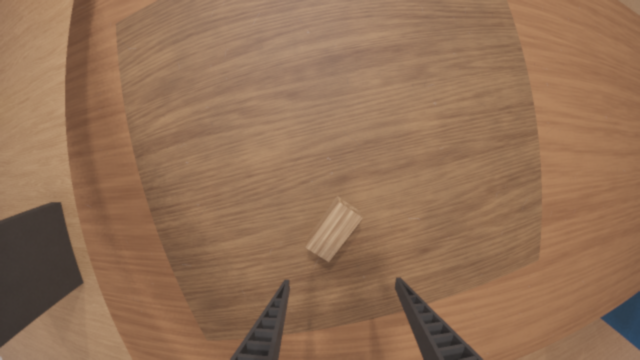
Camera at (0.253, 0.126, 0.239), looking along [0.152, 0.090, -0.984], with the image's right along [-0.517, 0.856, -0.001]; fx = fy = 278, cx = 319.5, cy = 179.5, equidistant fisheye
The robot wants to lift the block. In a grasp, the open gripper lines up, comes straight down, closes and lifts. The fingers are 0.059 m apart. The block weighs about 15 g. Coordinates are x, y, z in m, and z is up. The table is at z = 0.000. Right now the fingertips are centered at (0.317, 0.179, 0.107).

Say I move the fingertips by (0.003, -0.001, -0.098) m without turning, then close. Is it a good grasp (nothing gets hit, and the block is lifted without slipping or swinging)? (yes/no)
yes

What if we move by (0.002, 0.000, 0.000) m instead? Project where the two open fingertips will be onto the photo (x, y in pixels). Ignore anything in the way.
(288, 287) and (393, 285)

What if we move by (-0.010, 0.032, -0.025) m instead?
(344, 274) and (430, 269)

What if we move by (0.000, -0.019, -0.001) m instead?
(259, 267) and (367, 268)

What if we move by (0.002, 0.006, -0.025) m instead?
(300, 270) and (391, 268)

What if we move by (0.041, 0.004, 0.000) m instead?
(264, 333) and (360, 334)

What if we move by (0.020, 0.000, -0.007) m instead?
(274, 302) and (372, 301)

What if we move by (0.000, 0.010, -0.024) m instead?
(306, 272) and (397, 269)

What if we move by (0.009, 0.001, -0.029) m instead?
(288, 271) and (377, 270)
